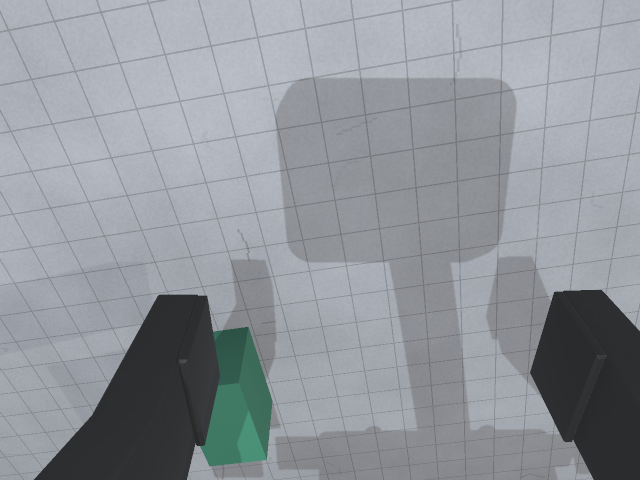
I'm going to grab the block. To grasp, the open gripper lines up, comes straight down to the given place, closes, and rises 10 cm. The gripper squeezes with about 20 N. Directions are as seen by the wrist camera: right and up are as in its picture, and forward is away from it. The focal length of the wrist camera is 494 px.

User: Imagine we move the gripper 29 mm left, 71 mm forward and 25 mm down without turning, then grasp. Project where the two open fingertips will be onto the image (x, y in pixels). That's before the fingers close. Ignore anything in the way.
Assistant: (174, 369) and (368, 367)

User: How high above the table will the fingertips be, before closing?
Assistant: 5 mm

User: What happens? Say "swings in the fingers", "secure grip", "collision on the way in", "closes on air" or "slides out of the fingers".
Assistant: secure grip

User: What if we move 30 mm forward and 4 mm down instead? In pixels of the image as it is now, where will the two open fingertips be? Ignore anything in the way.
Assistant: (238, 331) and (491, 328)
